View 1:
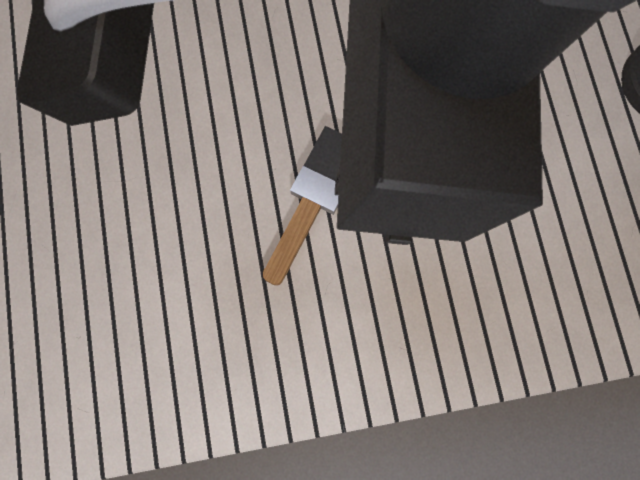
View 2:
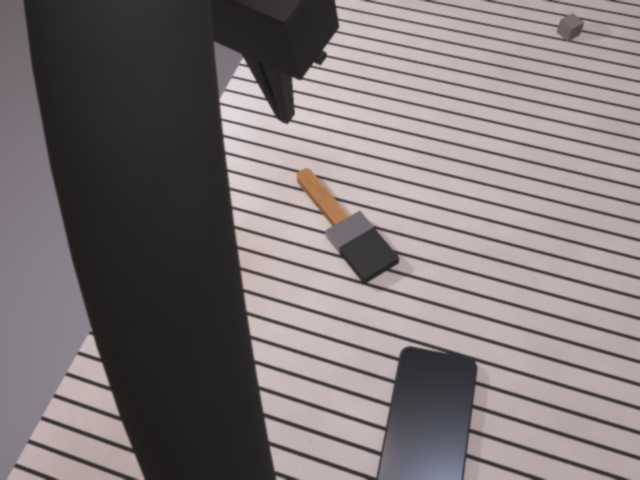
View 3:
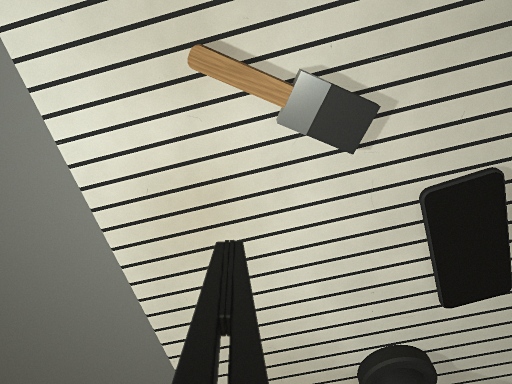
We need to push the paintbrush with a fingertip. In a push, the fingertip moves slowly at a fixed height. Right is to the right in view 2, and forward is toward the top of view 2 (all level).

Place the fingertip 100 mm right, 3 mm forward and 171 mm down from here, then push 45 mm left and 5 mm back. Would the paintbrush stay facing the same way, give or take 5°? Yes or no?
Yes
